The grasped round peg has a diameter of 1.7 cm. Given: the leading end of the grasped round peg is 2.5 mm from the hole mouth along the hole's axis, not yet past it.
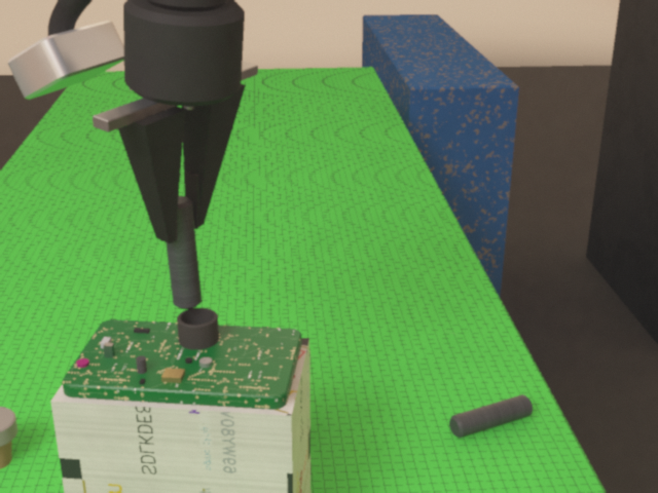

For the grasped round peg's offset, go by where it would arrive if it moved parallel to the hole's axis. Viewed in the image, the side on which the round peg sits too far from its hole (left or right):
Left

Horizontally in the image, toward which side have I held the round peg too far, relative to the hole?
The left.

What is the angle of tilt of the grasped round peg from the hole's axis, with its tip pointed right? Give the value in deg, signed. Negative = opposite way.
+2

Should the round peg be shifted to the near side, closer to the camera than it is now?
Yes

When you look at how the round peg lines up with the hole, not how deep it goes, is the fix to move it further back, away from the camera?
No
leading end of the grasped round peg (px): (187, 304)
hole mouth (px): (197, 316)
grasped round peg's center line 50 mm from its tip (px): (179, 225)
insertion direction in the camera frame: [0.00, 0.91, 0.41]
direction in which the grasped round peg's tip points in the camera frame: [0.04, 0.91, 0.42]
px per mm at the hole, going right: 1.8
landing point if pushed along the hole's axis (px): (188, 307)
